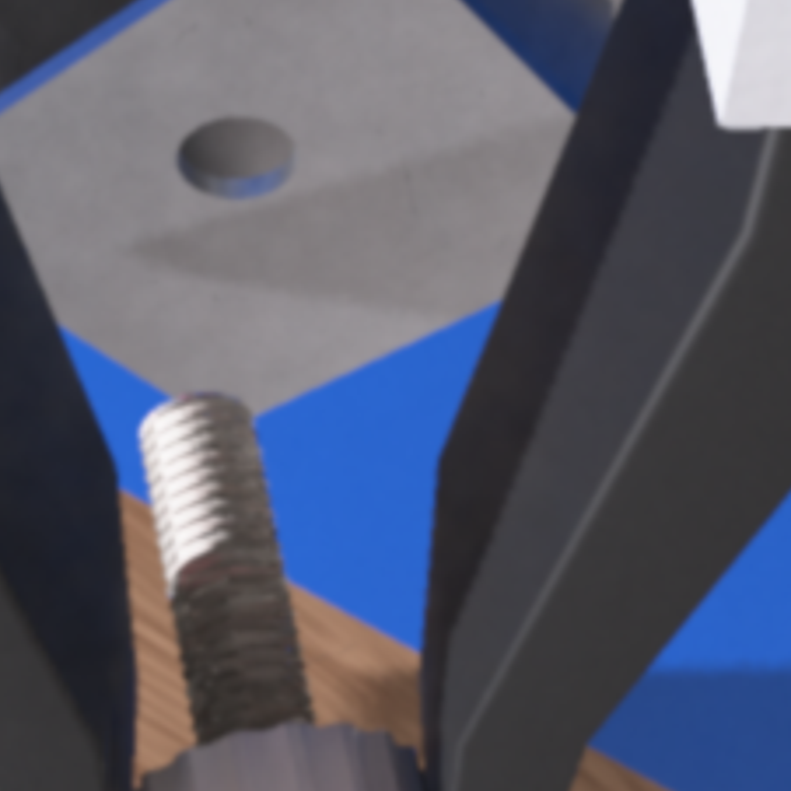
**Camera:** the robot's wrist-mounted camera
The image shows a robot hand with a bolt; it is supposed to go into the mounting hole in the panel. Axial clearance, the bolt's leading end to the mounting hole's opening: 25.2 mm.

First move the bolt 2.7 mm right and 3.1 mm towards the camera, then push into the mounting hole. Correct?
Not yet. That move goes the wrong way. Swing the bolt's tail end 10° left and 3° away from the camera, pivoting on its leading end. Shift the bolt 2.7 mm right and 3.1 mm away from the camera. Then guide it straight in.
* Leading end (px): (195, 425)
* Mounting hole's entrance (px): (237, 159)
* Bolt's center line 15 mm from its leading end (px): (232, 613)
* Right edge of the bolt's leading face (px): (251, 417)
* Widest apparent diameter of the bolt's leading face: 113 px
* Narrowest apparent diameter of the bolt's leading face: 66 px
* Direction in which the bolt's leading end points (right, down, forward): [-0.14, -0.89, 0.43]
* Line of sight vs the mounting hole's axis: 50°
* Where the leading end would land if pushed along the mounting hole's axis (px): (200, 130)
